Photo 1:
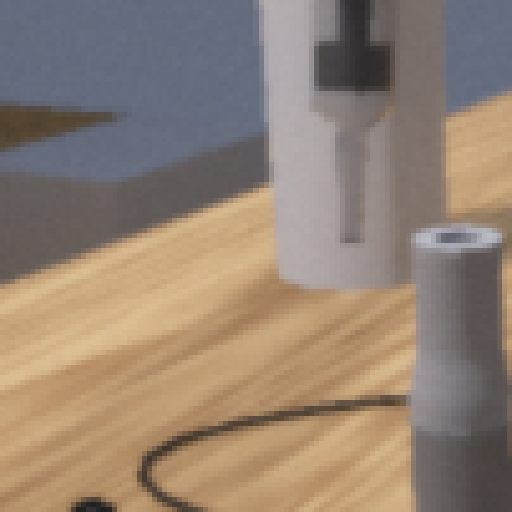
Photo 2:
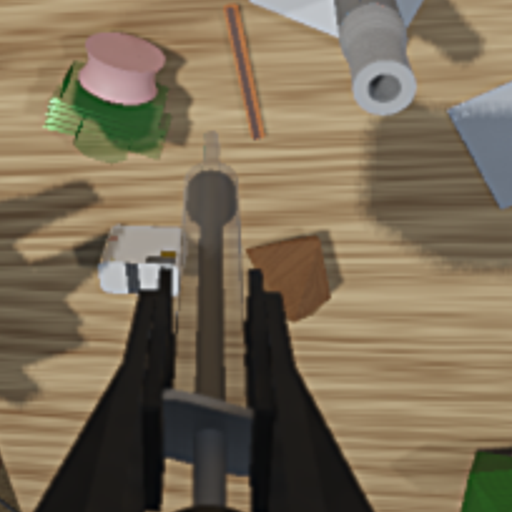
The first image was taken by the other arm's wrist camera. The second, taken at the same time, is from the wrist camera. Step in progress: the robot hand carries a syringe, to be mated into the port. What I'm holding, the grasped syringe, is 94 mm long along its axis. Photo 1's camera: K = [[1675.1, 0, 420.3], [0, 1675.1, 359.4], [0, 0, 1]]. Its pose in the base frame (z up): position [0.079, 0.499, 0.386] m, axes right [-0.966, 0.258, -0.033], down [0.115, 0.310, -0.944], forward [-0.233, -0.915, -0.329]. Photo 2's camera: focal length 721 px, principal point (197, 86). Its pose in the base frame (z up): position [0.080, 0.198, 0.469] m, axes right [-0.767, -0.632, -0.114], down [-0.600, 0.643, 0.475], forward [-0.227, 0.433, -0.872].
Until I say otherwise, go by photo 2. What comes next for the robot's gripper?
Swing the syringe's rear end 5° left, pivoting on its tip. Move the syringe 40.8 mm right and 6.6 mm towards the camera. Then push it straight in.
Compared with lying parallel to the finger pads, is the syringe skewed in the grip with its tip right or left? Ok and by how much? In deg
Left, 1°
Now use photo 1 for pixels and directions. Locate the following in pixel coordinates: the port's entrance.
(457, 237)
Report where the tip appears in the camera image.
(351, 241)
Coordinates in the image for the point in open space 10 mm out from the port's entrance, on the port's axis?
(455, 177)
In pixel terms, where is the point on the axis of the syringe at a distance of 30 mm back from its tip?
(354, 23)
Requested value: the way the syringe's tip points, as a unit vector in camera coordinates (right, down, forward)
[-0.02, 0.97, 0.26]
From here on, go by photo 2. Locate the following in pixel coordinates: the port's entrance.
(384, 88)
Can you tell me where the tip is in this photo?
(211, 135)
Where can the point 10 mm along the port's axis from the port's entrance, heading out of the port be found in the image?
(389, 109)
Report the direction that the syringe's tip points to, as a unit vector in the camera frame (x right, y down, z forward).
[0.02, -0.48, 0.88]
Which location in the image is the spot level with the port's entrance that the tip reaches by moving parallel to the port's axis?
(215, 113)
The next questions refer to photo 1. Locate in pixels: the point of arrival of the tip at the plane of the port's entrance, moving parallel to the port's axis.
(354, 311)
